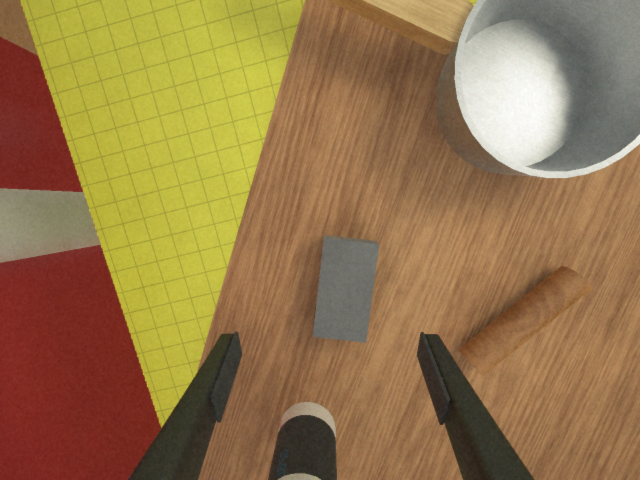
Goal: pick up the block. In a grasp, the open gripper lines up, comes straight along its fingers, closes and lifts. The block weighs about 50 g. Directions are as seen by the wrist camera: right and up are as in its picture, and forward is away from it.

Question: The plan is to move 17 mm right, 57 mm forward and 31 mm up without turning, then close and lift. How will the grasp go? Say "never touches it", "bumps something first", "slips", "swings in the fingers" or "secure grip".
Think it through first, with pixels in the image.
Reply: Open fingertips: (286, 270) and (416, 270)
Their height above the table: 20 mm
Way in: clear.
The fingers overlap it by 3 mm from their tips.
Width at the pads: 39 mm
Once gripped, the pads press on it about 15° from head-on.
Weight: about 50 g
Center of mass: (344, 287)
The pads can hold that.
Answer: secure grip
